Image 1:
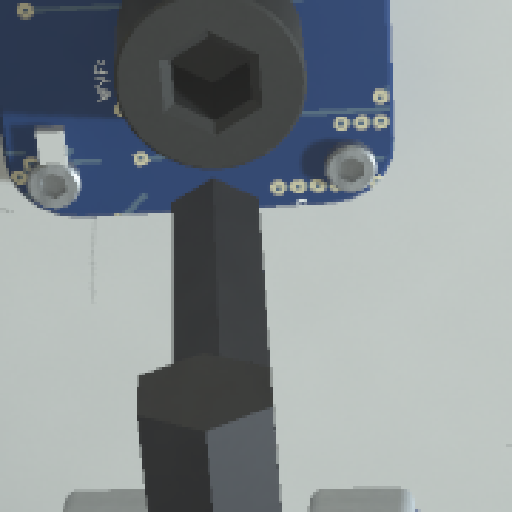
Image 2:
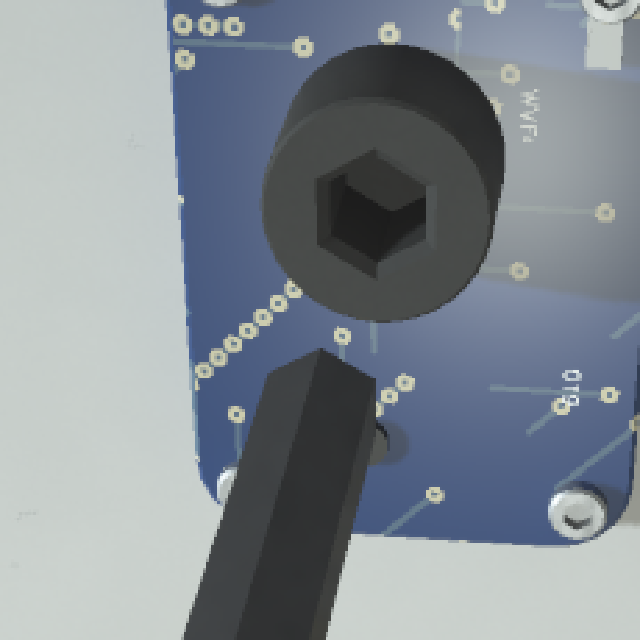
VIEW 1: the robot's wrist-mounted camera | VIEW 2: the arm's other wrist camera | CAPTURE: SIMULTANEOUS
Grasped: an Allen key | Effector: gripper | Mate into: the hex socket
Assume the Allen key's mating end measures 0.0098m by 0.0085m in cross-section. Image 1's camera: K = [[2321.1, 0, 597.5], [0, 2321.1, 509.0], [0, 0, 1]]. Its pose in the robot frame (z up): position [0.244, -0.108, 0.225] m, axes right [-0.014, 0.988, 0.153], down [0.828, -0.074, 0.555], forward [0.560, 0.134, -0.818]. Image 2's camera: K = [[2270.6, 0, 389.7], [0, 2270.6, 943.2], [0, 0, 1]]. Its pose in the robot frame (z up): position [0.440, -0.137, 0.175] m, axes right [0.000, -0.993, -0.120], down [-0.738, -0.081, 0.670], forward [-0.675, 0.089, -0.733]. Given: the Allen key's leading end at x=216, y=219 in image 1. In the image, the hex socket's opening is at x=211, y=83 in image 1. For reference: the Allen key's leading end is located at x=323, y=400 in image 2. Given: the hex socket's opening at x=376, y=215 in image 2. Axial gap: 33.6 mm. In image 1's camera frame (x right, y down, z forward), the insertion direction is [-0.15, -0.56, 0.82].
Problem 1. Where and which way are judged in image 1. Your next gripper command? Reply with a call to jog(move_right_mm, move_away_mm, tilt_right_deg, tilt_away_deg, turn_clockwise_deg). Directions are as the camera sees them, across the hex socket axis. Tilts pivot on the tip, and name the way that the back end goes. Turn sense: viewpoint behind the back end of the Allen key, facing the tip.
jog(0.0, 0.1, 0, 0, 0)
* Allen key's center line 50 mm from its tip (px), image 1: x=227, y=494
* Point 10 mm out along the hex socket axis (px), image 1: x=212, y=121
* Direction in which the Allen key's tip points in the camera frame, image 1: [-0.15, -0.55, 0.82]
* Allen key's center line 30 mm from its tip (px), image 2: x=262, y=614
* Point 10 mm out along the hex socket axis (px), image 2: x=361, y=265
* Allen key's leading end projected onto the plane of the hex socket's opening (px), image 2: x=376, y=216
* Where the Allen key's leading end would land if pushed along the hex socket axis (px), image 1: x=211, y=83
